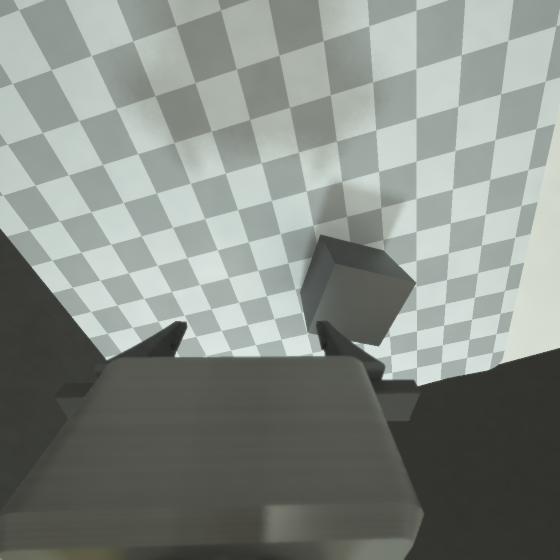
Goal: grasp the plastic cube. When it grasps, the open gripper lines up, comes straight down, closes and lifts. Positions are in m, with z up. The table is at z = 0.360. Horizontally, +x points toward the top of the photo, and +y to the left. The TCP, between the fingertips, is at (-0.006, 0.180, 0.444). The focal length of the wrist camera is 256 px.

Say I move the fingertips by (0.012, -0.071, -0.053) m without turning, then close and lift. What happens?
It's held firmly, and lifts cleanly.

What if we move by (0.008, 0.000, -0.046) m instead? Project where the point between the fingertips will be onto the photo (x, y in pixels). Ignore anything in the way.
(256, 271)

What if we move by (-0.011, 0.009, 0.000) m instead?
(236, 340)

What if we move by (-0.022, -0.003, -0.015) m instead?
(261, 336)

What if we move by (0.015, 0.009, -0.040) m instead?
(241, 265)
